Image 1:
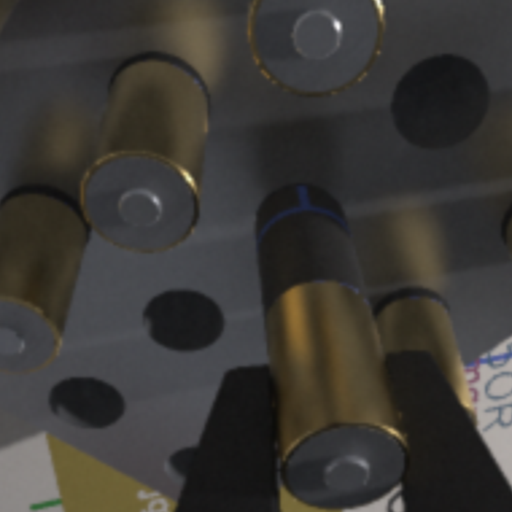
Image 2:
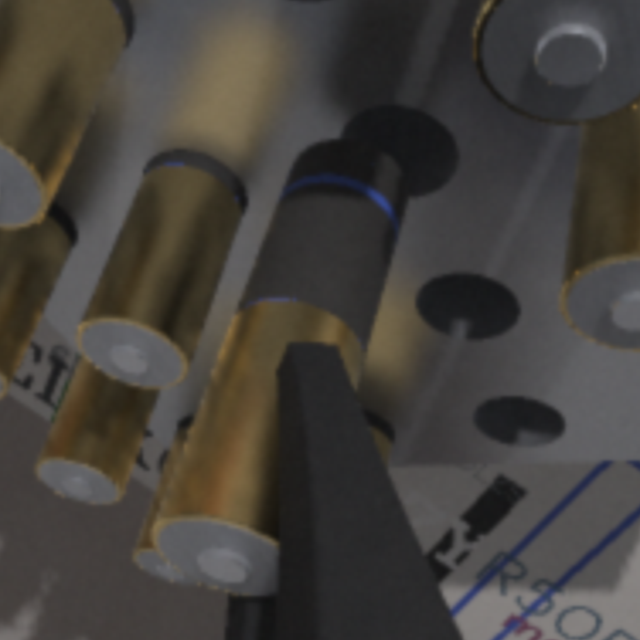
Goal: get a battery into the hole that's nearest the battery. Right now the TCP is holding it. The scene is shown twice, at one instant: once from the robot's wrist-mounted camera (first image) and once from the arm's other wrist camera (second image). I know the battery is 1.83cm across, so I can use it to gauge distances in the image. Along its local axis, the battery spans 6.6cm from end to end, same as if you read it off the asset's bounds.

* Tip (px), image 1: (300, 226)
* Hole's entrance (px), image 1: (299, 223)
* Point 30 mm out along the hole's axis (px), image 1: (306, 312)
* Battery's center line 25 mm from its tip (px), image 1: (314, 300)
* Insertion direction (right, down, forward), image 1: [-0.06, -0.70, 0.71]
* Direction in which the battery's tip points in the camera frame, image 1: [-0.11, -0.66, 0.74]
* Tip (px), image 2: (348, 187)
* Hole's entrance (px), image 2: (397, 153)
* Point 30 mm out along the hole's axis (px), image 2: (360, 301)
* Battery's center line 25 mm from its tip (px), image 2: (309, 307)
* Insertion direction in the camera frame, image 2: [0.24, -0.83, 0.50]
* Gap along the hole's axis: 10 mm
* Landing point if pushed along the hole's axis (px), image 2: (362, 139)
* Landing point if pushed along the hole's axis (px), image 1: (298, 198)
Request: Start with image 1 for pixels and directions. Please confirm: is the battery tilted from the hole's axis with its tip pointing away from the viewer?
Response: Yes
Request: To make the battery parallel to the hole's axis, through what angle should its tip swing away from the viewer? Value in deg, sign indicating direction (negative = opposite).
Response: -2
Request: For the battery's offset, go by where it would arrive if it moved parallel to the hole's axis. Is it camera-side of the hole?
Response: Yes.
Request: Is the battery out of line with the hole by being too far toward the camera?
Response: Yes
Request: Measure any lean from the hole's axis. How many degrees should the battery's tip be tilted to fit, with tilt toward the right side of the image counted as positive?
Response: 3°
